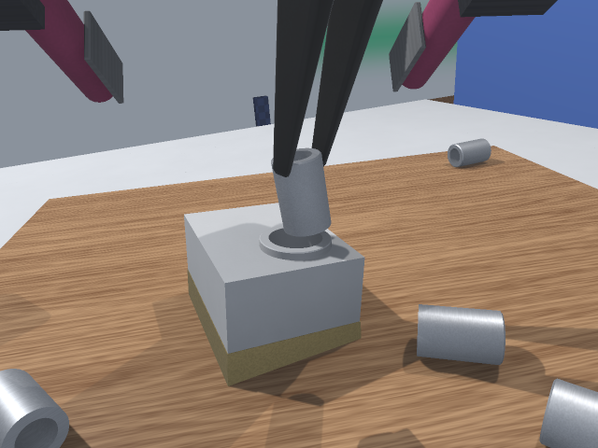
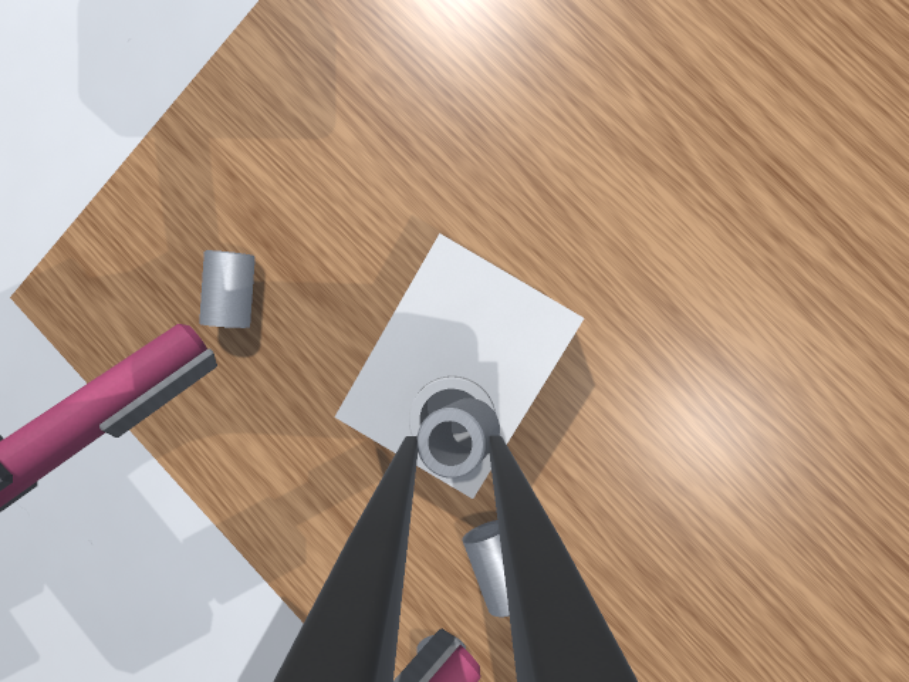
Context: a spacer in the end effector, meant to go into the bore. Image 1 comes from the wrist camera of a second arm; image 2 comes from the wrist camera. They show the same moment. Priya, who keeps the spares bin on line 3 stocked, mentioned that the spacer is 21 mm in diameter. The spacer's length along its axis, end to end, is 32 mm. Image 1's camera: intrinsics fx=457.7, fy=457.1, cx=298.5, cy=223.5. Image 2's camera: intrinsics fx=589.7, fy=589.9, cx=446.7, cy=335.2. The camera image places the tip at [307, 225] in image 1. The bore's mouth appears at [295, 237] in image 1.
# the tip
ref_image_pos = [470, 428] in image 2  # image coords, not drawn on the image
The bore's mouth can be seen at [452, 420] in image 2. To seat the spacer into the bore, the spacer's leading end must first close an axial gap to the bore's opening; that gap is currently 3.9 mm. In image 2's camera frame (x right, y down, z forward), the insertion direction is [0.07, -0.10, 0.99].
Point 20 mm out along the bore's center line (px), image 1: [296, 192]
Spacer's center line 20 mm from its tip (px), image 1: [300, 182]
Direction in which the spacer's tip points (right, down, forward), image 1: [0.16, 0.89, 0.42]
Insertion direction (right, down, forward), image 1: [-0.02, 0.93, 0.37]
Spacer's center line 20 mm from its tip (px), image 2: [458, 437]
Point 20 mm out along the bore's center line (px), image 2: [448, 435]
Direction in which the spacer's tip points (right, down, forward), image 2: [0.23, 0.01, 0.97]
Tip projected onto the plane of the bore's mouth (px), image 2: [470, 425]
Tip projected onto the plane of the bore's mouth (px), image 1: [307, 233]

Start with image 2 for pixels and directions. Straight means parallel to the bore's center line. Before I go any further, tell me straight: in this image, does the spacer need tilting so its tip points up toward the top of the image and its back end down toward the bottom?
Yes

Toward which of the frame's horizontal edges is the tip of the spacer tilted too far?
Toward the bottom edge

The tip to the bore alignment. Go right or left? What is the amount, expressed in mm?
Left, 6.5 mm

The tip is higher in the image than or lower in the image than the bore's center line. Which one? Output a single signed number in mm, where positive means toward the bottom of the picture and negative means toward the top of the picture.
1.5

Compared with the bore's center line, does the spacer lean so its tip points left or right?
Right

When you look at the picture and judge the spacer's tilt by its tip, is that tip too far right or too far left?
The tip is too far right.
